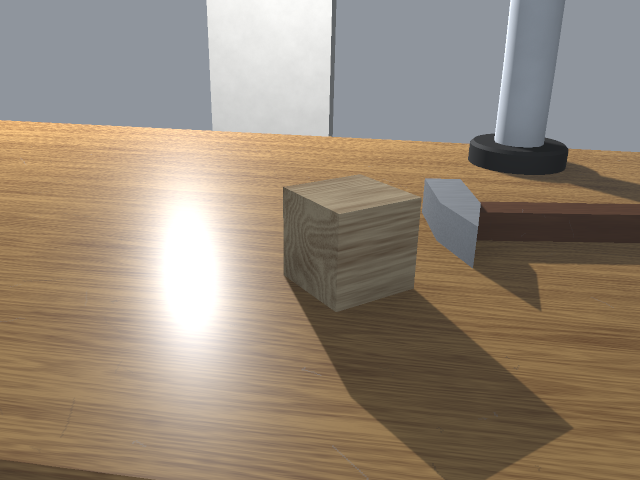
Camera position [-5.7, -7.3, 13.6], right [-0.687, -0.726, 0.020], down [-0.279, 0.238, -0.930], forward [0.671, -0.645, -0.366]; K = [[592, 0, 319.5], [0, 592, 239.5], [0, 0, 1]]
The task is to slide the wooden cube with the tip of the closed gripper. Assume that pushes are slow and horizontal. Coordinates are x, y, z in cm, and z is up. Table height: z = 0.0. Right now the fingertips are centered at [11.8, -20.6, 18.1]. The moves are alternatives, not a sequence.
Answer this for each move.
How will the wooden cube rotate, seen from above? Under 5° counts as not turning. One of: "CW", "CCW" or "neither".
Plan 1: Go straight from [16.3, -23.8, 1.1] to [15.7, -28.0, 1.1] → CW
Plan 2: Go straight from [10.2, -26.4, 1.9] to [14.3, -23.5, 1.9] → CW
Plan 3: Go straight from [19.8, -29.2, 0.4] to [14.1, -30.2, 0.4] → CW
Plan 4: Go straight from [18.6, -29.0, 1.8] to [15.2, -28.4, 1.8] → neither
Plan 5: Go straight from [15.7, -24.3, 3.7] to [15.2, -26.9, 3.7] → CW
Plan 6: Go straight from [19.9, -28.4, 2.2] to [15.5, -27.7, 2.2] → CCW
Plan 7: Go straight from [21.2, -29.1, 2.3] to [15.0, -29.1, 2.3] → CW
